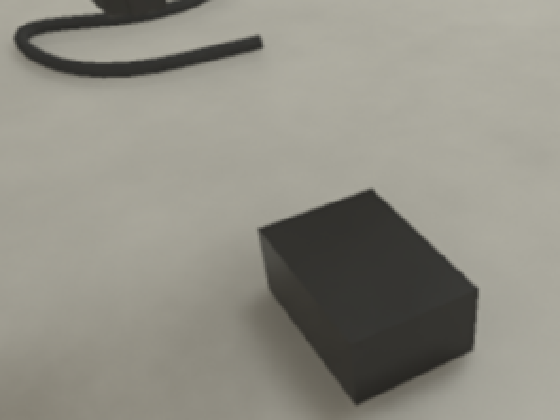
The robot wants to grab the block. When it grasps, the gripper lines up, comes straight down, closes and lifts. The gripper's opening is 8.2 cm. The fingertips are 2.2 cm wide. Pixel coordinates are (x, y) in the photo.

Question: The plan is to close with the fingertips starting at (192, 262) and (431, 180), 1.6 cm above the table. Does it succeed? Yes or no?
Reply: Yes
